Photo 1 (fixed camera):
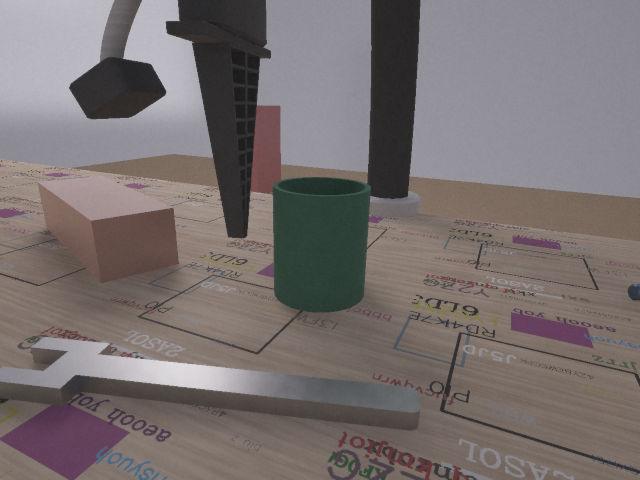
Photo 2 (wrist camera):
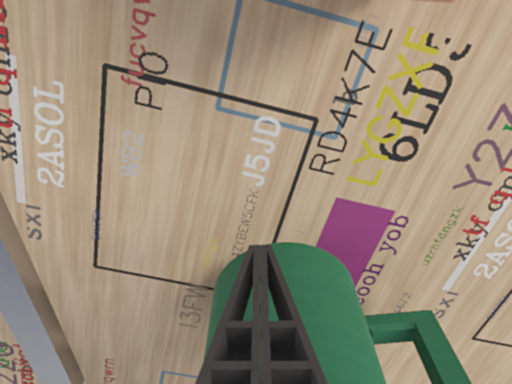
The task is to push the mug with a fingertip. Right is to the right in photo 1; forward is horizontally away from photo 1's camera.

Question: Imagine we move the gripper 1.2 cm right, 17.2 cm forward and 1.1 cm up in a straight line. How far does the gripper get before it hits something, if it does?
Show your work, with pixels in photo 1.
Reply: Path of the gripper's tip: (237, 236) to (277, 179)
Height above the table: 4.3 cm to 5.4 cm
Nothing is in the way.
Answer: All the way
